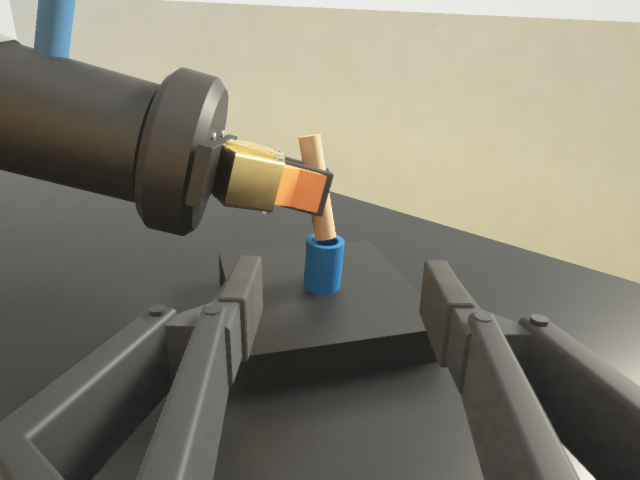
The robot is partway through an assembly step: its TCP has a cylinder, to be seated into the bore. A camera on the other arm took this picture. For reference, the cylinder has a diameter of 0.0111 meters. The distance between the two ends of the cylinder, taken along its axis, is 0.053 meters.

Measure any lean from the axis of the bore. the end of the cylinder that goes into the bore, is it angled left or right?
right
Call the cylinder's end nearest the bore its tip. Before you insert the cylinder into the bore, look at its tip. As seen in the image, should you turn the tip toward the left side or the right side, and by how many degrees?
The left side, 13.3 degrees
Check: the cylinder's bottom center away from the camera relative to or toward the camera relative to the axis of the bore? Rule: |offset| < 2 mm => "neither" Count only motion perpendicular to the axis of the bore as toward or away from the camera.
neither
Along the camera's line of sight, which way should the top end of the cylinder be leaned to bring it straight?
Toward the camera
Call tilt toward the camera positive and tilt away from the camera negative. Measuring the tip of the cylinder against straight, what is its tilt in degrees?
+8.4°
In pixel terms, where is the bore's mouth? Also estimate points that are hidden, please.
(325, 240)
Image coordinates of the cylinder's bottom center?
(325, 237)
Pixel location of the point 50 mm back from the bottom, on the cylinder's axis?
(310, 141)
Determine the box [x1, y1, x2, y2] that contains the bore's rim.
[313, 235, 337, 245]
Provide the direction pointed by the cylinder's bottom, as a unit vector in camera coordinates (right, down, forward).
[0.16, 0.95, 0.28]
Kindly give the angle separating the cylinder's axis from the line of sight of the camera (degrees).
74.5°
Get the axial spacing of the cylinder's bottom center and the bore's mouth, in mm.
1.7 mm
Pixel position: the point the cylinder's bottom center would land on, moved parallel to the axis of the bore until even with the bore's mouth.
(325, 240)
